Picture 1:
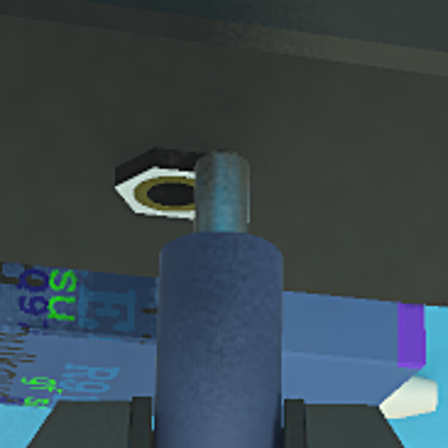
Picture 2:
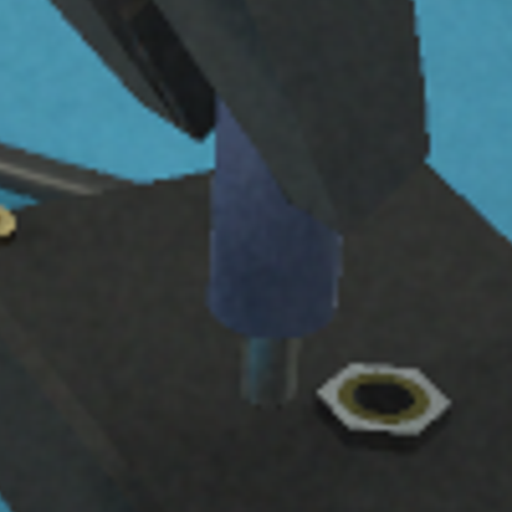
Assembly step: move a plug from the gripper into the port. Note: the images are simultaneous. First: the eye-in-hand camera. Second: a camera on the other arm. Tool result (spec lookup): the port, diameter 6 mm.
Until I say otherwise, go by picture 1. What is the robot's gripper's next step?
Swing the plug's back end 2 deg further from the camera, pivoting on its tip. Move the plug 5.0 mm to the left and 10.7 mm further from the camera. Then push it straight in.
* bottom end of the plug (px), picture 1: (222, 159)
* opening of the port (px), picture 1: (174, 194)
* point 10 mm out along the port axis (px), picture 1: (172, 280)
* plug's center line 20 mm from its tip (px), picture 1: (219, 343)
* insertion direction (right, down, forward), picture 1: [0.02, -0.97, 0.25]
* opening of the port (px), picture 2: (383, 398)
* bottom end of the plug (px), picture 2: (266, 396)
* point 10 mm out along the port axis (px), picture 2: (393, 312)
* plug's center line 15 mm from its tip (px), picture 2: (274, 267)
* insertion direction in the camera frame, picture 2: [-0.01, 0.84, 0.54]
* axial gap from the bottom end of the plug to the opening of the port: 1.1 mm
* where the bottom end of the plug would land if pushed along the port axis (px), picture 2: (265, 406)
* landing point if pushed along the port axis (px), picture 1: (222, 148)
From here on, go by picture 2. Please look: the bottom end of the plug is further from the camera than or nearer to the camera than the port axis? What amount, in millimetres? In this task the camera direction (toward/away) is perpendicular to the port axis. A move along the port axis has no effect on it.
nearer, 3.8 mm
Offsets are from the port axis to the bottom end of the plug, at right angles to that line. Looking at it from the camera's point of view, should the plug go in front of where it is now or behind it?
behind
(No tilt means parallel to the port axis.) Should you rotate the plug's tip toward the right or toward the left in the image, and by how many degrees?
Toward the left, 2°
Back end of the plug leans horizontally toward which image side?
Left
